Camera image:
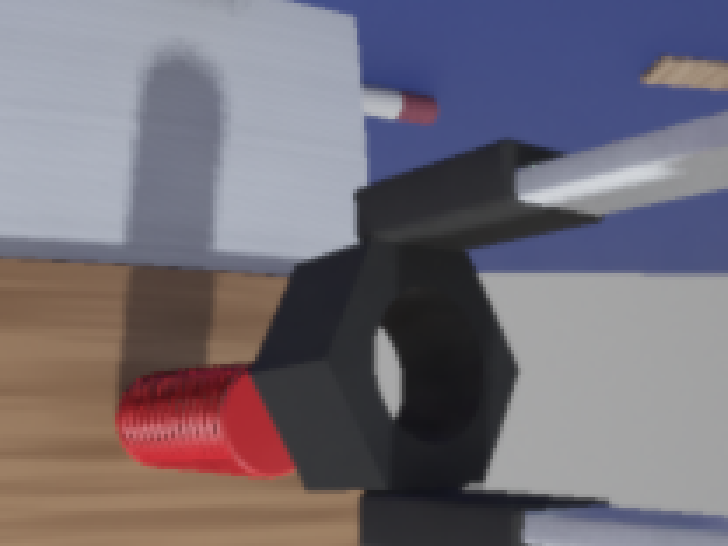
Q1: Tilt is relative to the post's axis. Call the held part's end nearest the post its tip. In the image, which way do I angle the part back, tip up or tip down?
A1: Tip up
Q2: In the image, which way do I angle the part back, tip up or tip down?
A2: Tip up
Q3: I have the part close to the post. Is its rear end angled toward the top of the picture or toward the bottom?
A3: Top
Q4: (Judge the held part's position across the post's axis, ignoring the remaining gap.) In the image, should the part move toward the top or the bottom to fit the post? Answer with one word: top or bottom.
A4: bottom
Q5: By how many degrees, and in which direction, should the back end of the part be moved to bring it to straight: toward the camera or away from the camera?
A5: 5°, toward the camera
